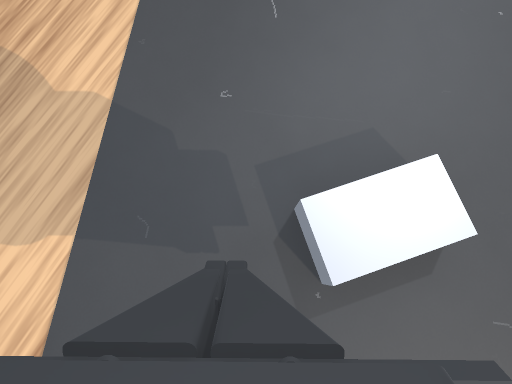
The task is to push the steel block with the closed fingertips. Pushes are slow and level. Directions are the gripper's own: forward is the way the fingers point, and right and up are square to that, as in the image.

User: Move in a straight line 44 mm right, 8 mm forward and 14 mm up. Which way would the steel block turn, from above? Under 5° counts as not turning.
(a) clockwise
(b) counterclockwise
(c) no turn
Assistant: c

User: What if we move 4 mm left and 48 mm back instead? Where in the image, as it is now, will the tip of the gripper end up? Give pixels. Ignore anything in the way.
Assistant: (189, 379)
